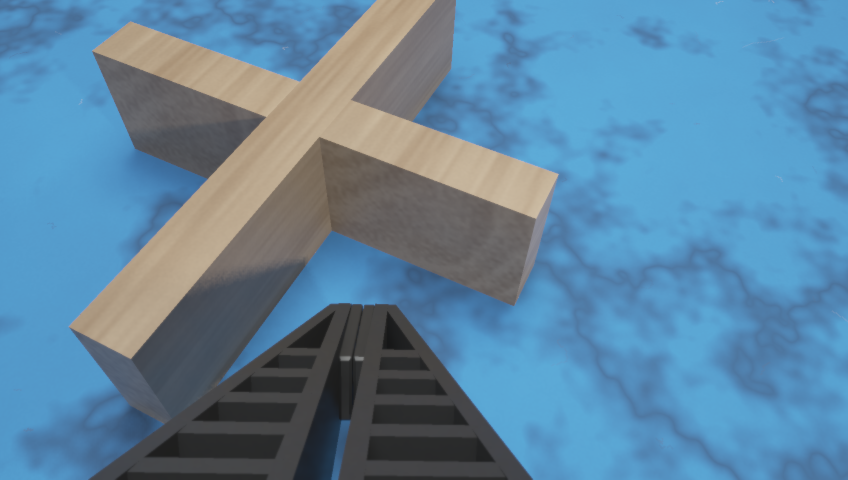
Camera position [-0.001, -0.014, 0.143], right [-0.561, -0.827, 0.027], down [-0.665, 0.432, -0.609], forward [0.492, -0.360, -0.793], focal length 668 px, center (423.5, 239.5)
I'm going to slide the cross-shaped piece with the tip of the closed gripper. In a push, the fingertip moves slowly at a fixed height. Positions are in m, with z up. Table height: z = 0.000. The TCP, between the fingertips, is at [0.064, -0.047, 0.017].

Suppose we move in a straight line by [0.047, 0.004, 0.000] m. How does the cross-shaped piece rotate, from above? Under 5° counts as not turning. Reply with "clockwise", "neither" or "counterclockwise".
clockwise
